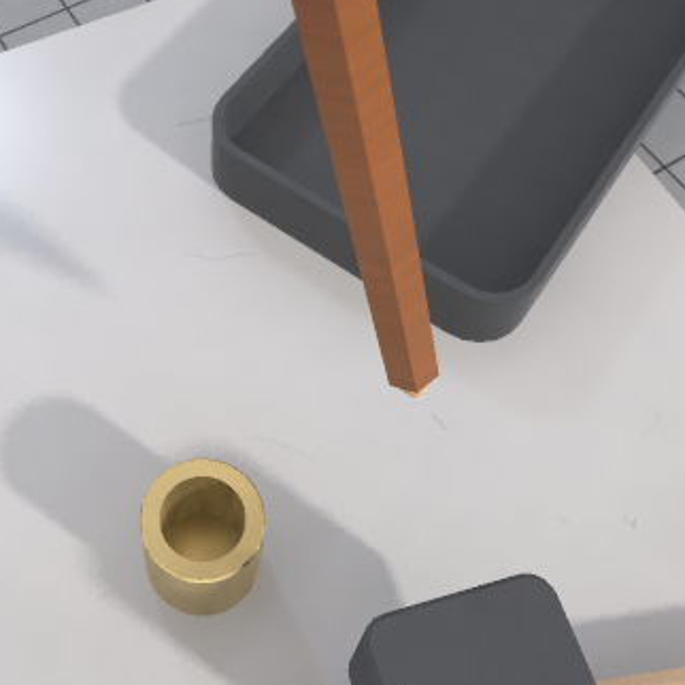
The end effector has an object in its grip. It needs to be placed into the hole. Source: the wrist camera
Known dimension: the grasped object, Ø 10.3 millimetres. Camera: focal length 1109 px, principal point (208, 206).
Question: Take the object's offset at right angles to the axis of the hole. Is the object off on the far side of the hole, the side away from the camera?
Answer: Yes
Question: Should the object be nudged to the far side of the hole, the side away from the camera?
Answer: No
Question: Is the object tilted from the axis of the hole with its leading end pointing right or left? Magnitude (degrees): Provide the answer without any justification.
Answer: Right, 14°
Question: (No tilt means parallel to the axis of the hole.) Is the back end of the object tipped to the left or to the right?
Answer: left
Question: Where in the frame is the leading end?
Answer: (417, 397)
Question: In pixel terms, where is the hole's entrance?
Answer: (202, 518)
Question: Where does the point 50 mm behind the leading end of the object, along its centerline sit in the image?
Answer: (388, 259)
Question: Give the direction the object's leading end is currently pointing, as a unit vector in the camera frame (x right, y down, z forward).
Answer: [0.24, 0.56, 0.80]
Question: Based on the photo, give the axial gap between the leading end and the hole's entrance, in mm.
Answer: 24 mm
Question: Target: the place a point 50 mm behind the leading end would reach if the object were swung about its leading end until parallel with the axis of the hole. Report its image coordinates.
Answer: (470, 261)
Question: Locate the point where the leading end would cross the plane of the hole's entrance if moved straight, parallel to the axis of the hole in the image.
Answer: (399, 444)
